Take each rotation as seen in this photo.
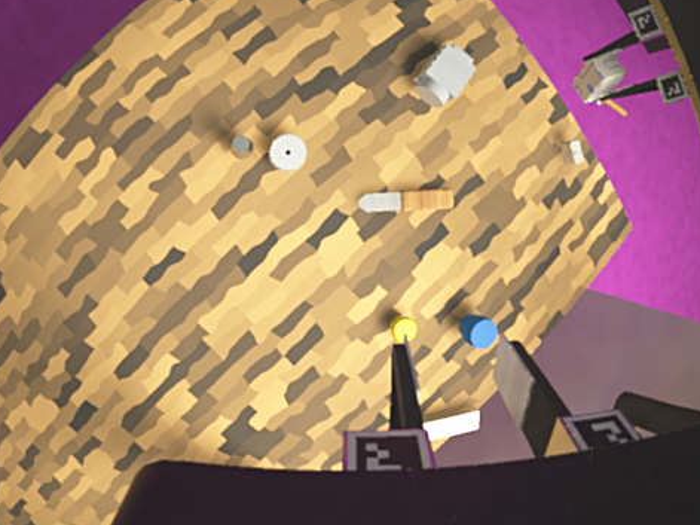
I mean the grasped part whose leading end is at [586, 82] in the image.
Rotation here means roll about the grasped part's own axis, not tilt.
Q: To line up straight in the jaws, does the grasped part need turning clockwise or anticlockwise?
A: clockwise
